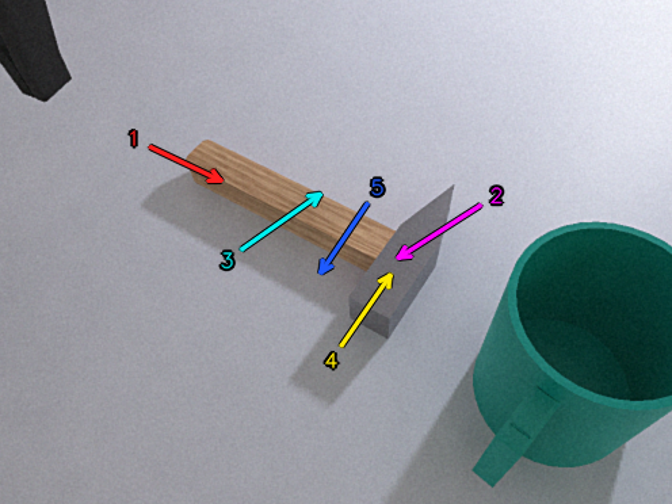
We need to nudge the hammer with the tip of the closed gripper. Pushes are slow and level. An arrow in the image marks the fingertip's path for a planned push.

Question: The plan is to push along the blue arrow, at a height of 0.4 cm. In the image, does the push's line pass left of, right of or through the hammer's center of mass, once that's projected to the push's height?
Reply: Left of it

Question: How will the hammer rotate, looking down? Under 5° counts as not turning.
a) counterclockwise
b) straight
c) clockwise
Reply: a
